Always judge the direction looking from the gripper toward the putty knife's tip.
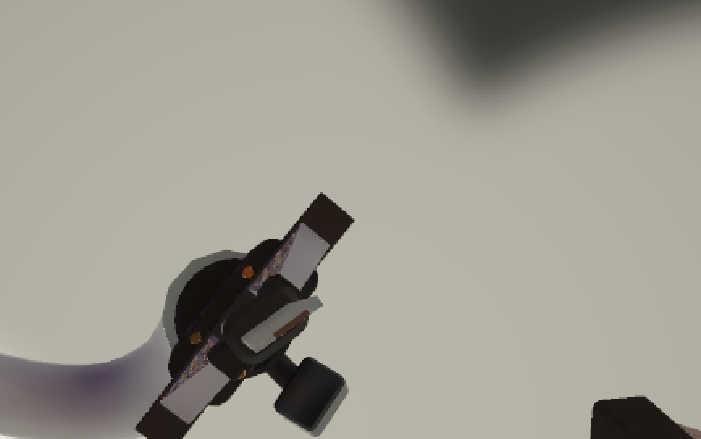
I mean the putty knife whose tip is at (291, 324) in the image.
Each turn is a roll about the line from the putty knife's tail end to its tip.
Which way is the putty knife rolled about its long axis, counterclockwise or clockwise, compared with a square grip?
counterclockwise
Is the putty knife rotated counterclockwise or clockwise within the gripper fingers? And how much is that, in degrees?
counterclockwise, 16°
